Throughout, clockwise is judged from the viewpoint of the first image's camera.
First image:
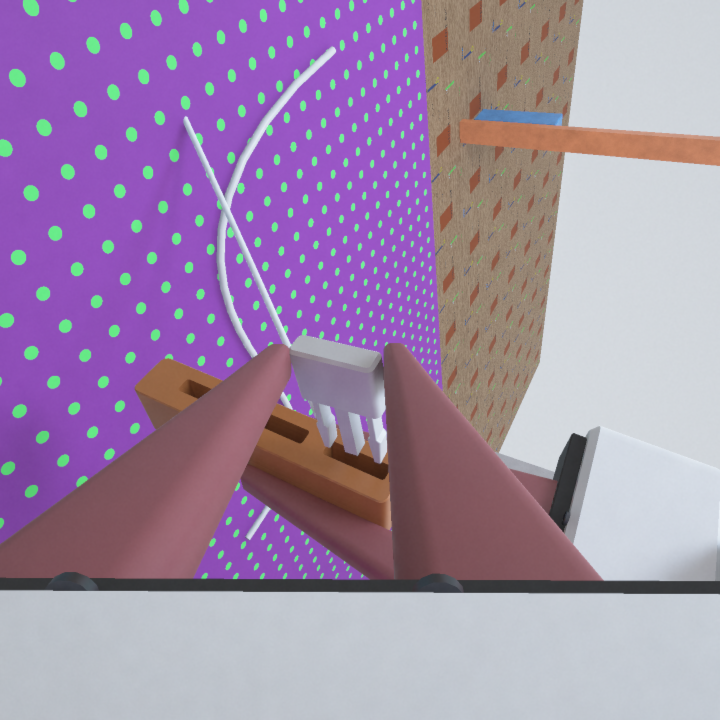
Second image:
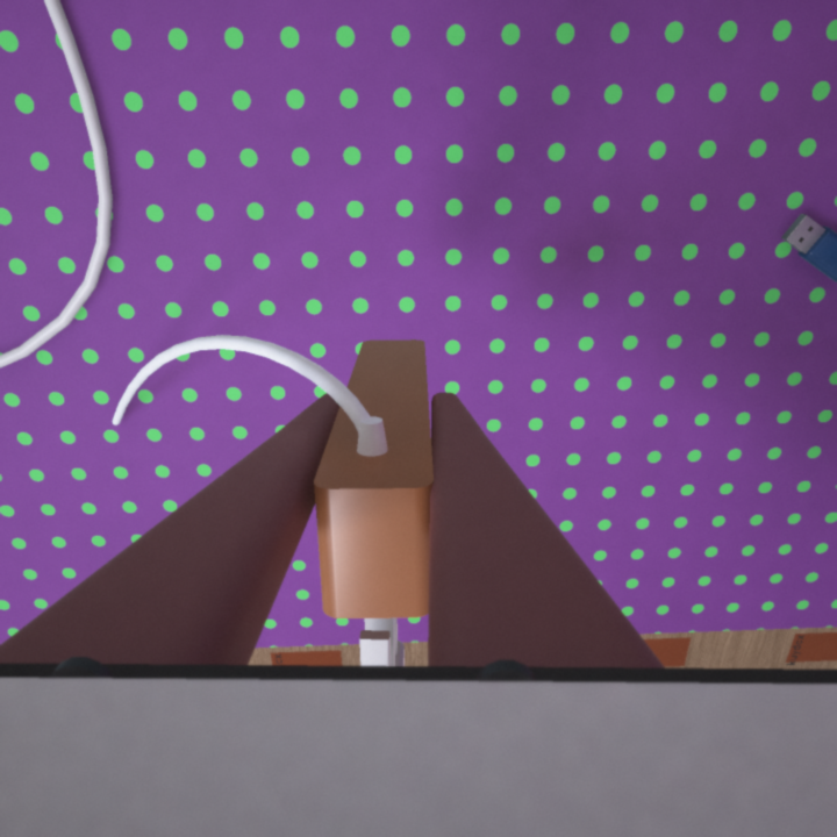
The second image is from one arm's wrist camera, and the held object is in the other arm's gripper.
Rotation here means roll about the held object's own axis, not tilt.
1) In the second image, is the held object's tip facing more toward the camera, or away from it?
Toward

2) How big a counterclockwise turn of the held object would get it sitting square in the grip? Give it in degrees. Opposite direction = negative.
+25
